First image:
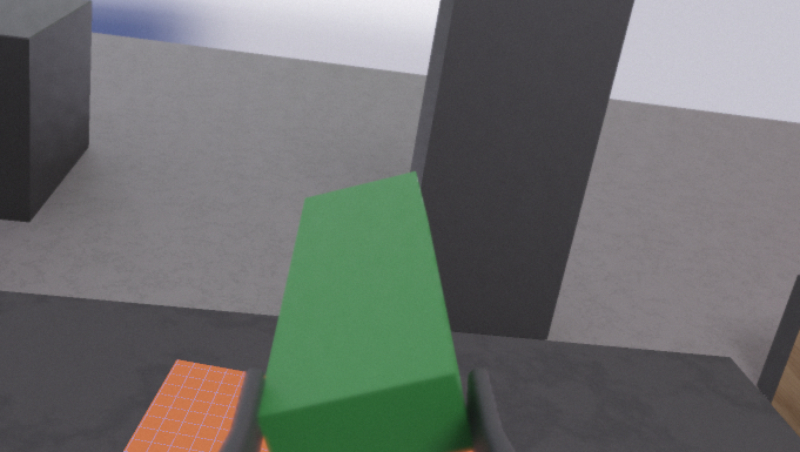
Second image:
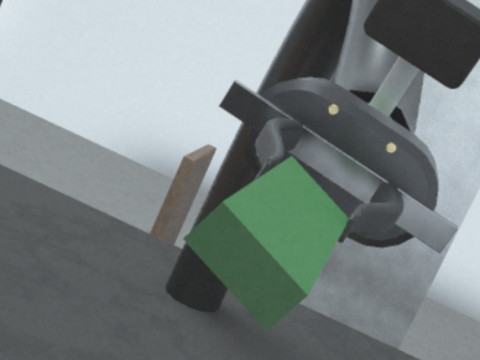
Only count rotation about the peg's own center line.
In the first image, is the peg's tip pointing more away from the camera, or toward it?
away
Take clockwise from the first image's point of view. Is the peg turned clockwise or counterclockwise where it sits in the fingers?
counterclockwise
